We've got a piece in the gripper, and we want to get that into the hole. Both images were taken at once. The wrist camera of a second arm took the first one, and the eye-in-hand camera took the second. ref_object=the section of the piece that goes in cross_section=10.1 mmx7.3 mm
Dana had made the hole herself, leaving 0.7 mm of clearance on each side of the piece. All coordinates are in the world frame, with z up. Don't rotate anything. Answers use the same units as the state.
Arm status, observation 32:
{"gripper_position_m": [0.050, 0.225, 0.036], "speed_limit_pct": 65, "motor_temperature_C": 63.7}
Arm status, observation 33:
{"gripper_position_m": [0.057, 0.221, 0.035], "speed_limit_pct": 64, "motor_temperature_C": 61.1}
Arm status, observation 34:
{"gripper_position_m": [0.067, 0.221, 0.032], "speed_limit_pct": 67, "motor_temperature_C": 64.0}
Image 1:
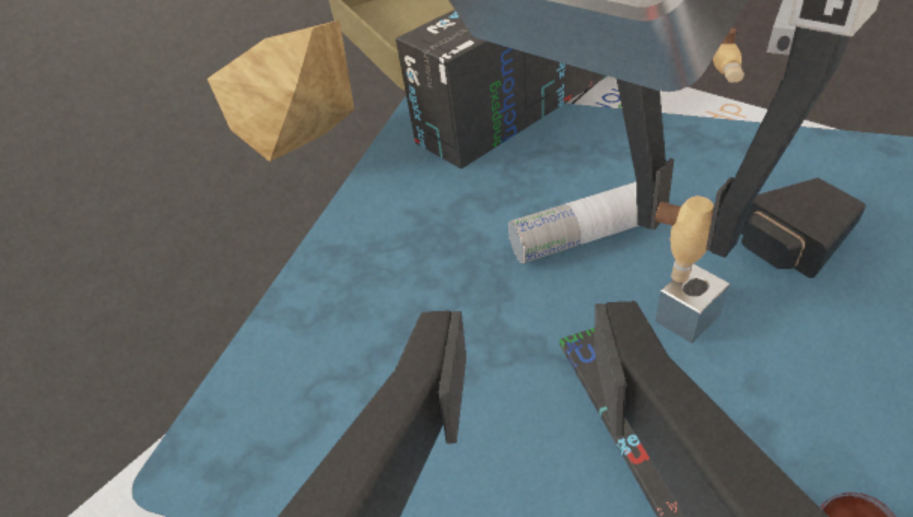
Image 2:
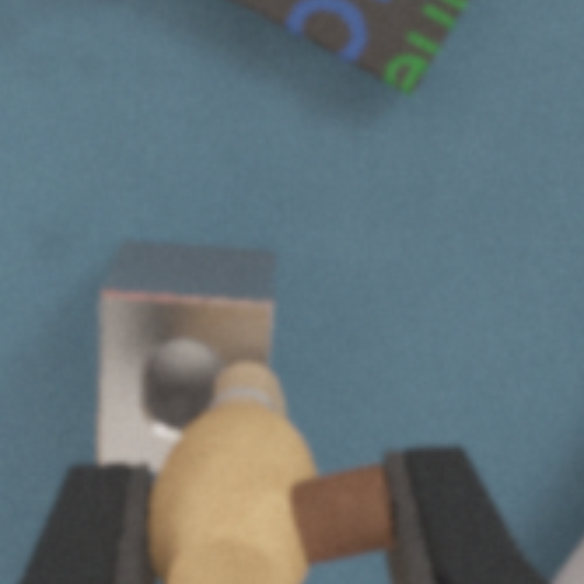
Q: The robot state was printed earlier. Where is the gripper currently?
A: [0.067, 0.221, 0.032]
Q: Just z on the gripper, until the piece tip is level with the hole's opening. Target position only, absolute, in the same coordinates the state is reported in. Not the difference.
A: [0.067, 0.221, 0.030]
